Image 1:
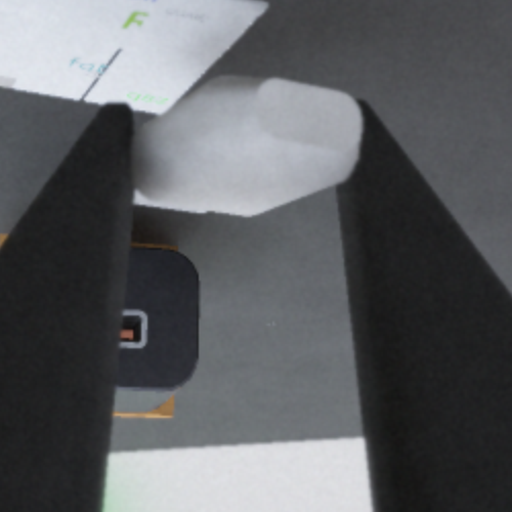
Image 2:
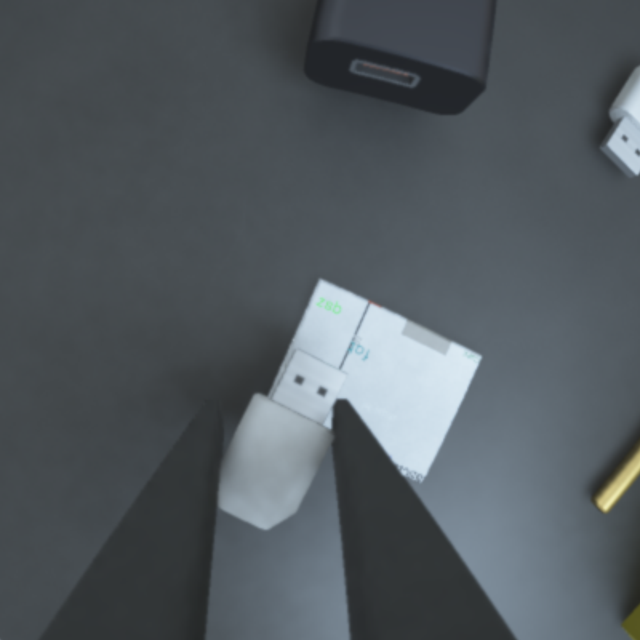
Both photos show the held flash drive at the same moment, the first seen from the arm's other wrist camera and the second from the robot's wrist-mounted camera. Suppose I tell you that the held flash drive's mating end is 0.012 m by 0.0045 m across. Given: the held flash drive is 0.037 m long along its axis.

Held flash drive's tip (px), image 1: (161, 190)
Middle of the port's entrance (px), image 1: (107, 327)
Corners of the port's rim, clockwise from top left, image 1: (73, 312), (142, 316), (141, 342), (71, 339)
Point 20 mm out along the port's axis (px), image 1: (119, 302)
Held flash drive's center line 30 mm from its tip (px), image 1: (275, 132)
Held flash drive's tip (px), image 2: (321, 360)
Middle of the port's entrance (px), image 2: (384, 73)
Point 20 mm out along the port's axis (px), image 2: (368, 159)
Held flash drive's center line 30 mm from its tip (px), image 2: (257, 488)
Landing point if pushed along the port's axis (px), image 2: (378, 81)
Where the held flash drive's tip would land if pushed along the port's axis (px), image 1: (110, 300)
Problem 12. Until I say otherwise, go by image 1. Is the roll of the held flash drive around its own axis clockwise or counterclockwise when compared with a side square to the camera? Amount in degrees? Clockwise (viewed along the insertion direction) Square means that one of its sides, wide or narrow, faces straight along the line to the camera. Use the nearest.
Clockwise, 33 deg
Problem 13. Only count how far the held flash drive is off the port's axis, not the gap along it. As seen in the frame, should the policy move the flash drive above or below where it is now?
Below
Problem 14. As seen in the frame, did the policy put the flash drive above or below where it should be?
Above
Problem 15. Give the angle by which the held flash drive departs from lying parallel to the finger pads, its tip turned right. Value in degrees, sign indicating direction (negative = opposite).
-27
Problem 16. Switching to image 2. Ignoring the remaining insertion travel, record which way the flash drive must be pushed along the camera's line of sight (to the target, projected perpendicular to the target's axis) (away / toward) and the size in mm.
Toward, 4.9 mm
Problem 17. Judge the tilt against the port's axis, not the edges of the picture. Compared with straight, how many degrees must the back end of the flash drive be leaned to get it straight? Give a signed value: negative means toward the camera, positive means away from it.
+7°
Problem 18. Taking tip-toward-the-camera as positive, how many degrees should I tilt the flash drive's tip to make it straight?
7 degrees
